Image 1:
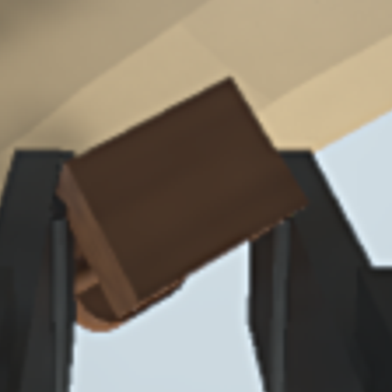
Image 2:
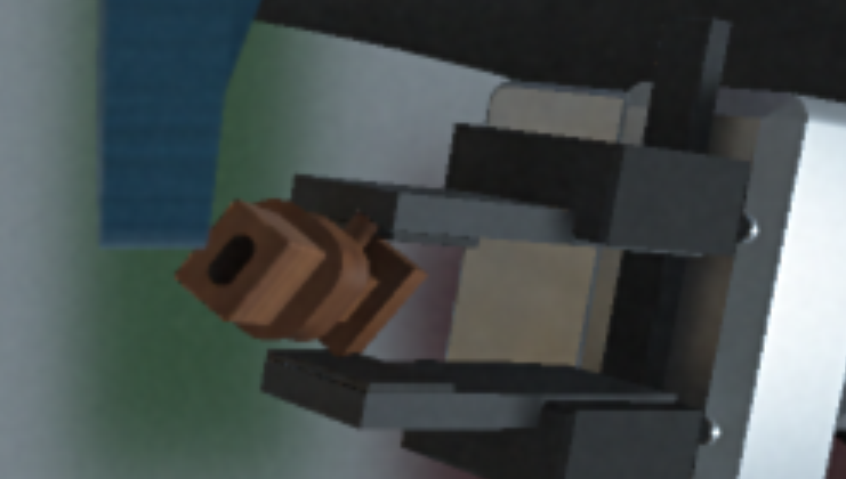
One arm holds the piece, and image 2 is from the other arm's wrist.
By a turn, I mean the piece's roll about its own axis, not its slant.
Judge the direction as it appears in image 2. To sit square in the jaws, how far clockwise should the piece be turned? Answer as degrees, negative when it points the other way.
-29.3
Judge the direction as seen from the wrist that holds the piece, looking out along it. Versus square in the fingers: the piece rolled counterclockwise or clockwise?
counterclockwise
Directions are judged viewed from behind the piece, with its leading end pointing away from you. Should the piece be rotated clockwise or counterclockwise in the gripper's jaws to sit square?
clockwise
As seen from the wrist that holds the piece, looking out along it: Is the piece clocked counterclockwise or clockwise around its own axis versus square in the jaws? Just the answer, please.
counterclockwise
